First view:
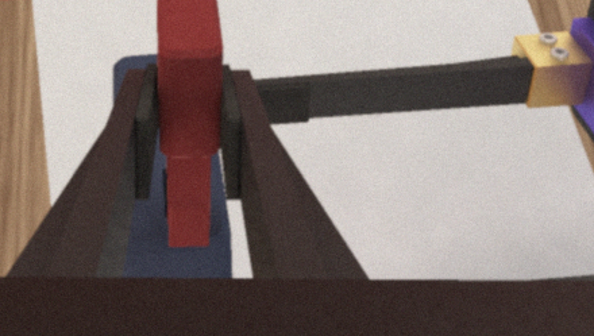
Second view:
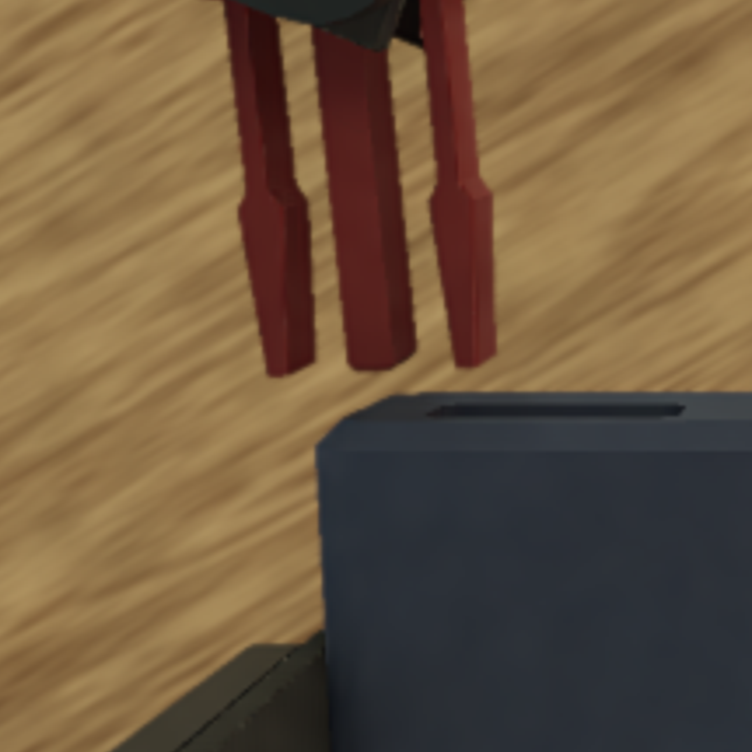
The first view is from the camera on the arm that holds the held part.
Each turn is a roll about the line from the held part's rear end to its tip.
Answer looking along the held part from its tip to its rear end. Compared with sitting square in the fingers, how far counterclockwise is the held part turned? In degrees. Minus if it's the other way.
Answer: -3

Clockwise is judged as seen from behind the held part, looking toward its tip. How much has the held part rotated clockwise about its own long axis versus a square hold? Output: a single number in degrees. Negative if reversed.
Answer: -3
